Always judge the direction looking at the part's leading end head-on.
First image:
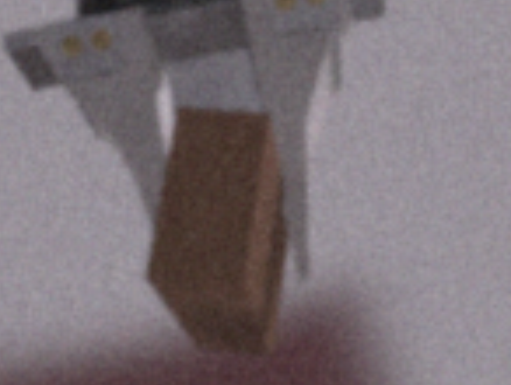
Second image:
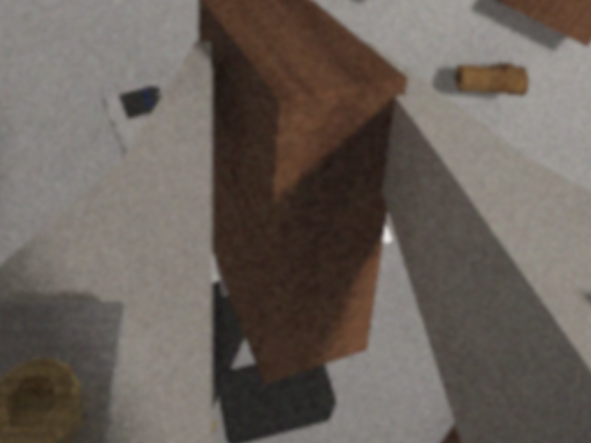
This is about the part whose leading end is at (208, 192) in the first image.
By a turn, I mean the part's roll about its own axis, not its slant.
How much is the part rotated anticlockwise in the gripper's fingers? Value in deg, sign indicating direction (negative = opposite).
-18

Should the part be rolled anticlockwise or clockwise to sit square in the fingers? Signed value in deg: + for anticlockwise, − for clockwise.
+18
